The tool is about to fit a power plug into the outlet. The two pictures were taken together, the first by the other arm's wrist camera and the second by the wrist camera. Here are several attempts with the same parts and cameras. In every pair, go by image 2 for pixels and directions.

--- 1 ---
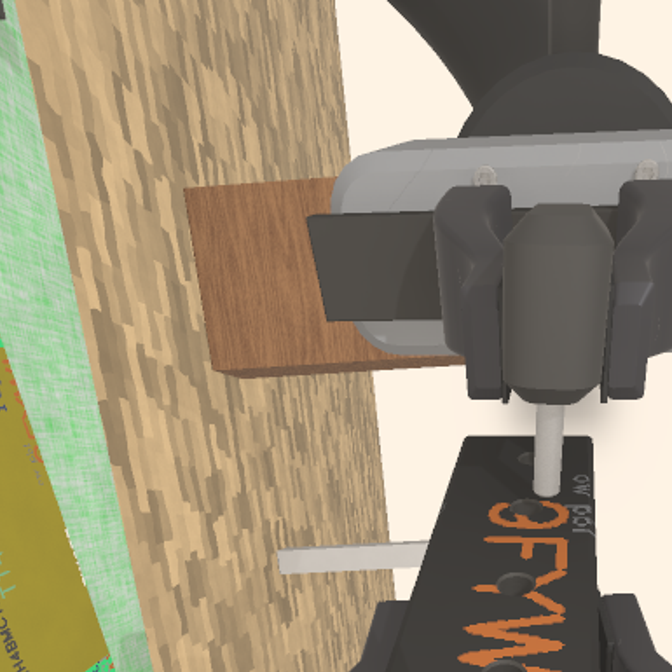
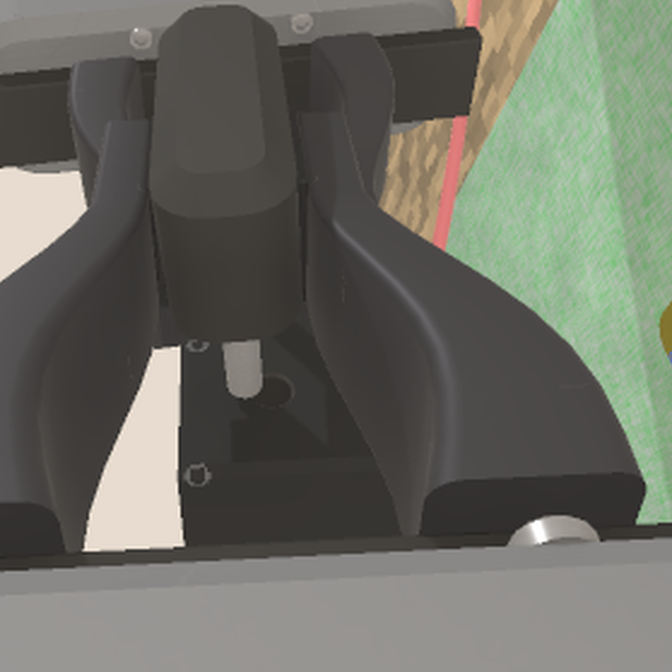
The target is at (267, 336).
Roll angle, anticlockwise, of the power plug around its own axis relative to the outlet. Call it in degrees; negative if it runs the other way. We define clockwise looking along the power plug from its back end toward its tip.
0
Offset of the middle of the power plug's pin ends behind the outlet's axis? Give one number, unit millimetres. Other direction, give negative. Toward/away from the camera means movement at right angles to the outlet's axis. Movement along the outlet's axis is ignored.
-0.4
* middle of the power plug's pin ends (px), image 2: (242, 328)
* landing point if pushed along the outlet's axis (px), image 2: (242, 338)
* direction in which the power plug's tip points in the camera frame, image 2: [0.07, 0.79, 0.61]

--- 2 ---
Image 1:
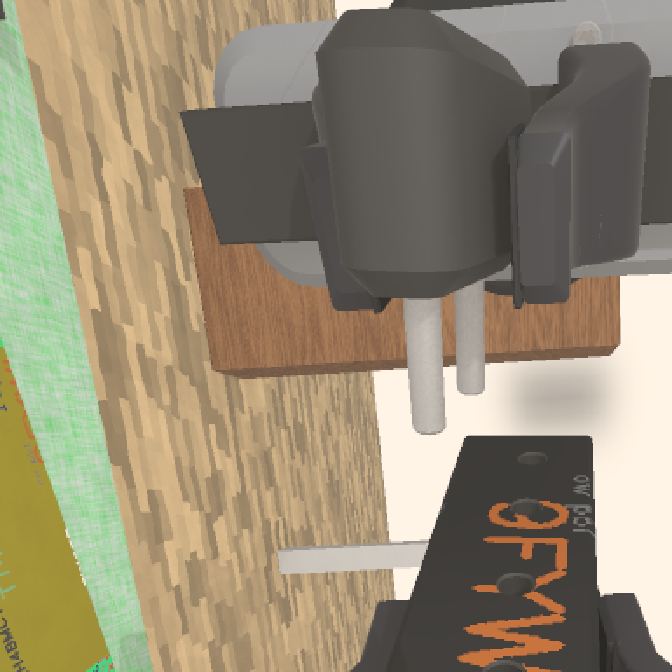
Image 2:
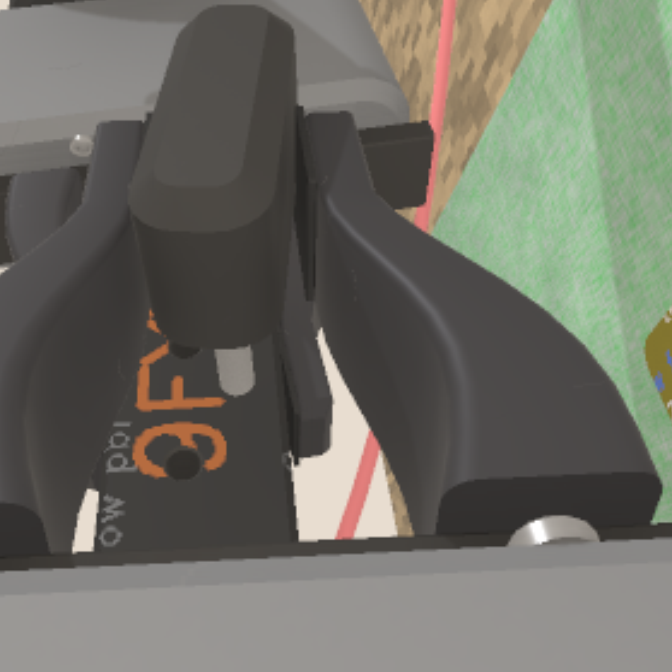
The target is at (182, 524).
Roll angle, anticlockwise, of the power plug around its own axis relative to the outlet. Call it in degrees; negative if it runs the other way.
-9
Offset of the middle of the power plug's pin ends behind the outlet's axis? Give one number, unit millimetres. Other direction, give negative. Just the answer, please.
15.9
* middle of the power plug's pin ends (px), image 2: (246, 324)
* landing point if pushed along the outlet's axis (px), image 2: (251, 418)
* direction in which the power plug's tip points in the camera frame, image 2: [0.08, 0.76, 0.64]
